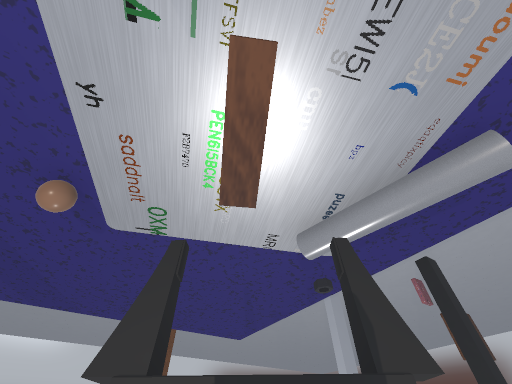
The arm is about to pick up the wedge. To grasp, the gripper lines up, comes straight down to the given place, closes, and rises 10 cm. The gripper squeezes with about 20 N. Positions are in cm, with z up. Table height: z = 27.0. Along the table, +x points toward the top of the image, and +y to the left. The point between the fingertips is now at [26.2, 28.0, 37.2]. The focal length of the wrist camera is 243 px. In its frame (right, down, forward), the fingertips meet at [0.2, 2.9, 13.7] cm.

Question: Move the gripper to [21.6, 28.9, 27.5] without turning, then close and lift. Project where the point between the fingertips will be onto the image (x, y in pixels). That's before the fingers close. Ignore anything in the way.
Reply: [248, 185]

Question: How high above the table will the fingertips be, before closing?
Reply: 0.5 cm

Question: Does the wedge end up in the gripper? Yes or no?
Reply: No

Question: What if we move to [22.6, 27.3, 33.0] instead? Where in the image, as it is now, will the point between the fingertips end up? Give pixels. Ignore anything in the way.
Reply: [267, 222]

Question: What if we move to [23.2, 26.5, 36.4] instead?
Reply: [280, 256]

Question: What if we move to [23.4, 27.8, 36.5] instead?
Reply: [261, 256]

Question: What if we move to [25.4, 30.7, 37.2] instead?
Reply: [212, 250]
